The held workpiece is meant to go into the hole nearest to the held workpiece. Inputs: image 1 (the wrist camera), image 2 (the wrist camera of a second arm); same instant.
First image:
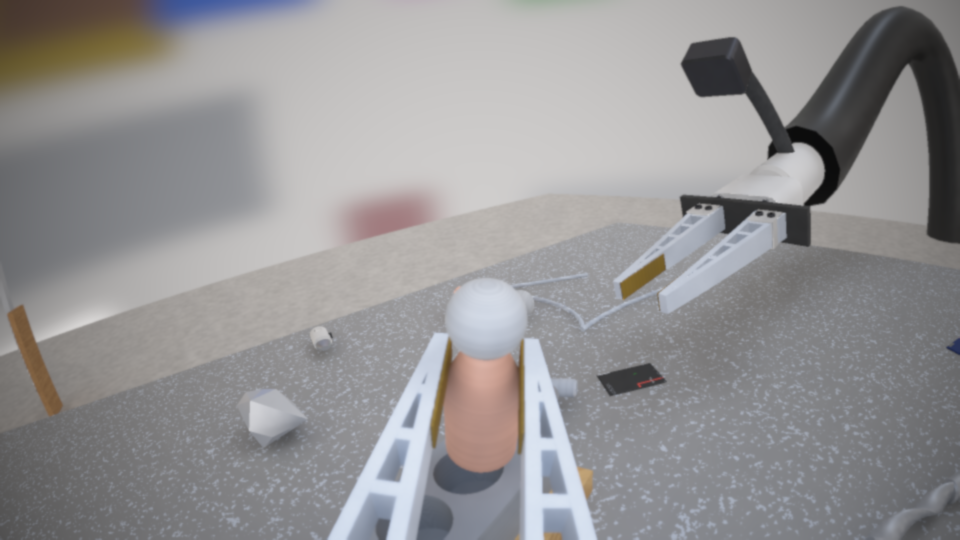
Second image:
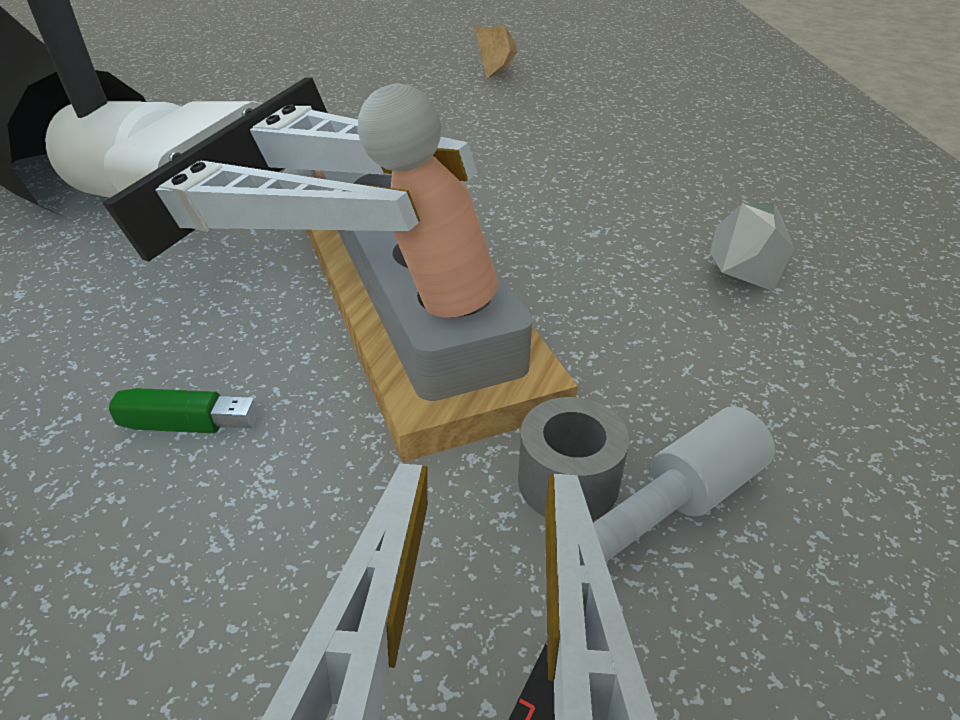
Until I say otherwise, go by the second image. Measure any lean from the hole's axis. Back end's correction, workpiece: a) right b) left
a

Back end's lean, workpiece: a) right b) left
b

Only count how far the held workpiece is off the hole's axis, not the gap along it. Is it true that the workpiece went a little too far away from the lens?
No

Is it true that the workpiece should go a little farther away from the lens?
Yes

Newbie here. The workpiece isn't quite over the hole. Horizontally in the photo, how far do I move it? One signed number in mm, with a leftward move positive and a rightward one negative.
+2 mm

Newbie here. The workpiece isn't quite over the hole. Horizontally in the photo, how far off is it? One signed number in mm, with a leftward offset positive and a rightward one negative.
-2 mm
